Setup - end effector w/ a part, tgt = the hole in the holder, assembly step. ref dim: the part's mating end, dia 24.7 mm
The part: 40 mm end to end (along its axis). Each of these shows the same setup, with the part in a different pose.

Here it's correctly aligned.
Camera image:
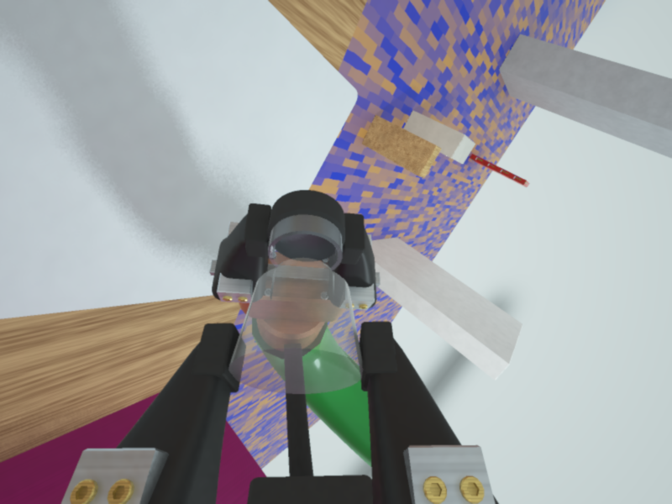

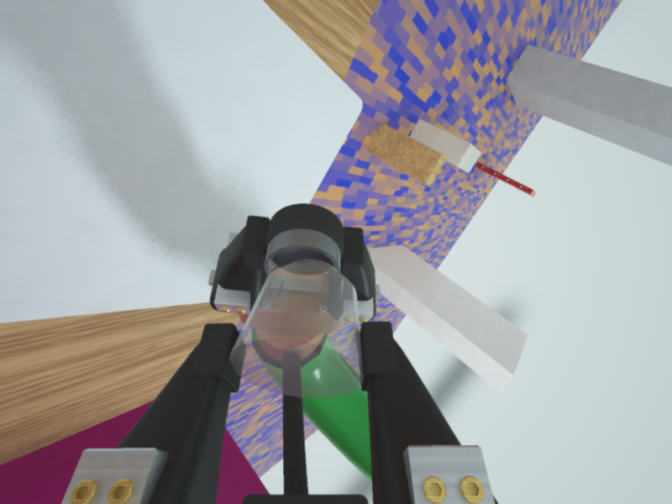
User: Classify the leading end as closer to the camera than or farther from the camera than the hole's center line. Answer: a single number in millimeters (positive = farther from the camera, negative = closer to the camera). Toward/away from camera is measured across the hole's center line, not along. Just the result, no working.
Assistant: -1.0
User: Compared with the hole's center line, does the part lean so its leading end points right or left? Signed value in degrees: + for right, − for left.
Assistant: +5
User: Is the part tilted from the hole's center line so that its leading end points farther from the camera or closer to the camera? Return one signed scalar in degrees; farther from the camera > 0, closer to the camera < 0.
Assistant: +3
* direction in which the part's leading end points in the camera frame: [0.09, -0.72, 0.69]
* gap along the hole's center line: 4.4 mm

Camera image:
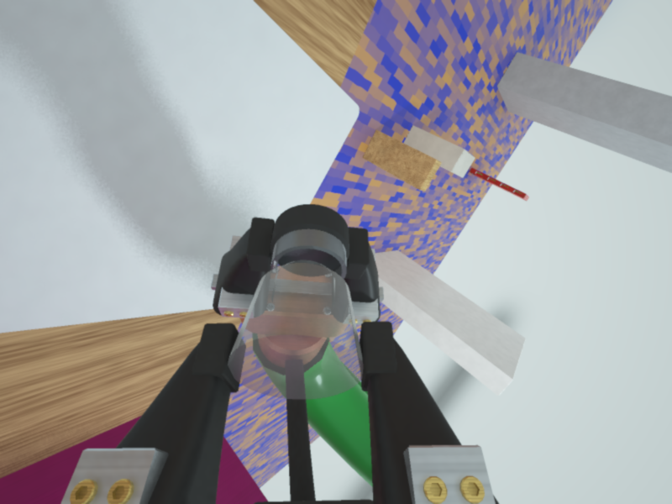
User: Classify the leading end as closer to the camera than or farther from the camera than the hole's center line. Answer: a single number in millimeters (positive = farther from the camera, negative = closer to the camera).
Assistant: +1.5
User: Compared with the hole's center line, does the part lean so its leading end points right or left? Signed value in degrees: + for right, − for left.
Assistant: +1
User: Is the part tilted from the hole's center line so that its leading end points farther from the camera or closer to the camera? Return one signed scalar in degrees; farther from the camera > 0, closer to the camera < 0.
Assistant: +5
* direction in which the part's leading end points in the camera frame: [0.00, -0.69, 0.73]
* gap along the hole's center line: 3.7 mm

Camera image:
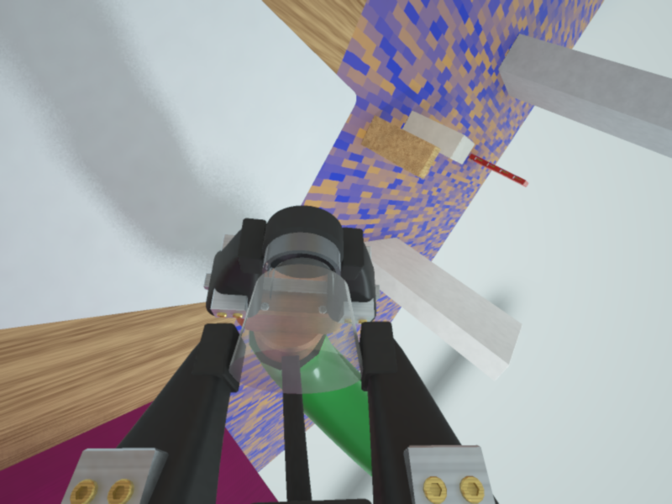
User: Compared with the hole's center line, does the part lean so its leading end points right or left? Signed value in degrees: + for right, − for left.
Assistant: 0
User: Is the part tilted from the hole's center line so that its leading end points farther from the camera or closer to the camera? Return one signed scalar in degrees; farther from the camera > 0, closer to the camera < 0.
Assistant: 0
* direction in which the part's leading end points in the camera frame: [-0.02, -0.78, 0.63]
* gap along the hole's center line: 0.2 mm
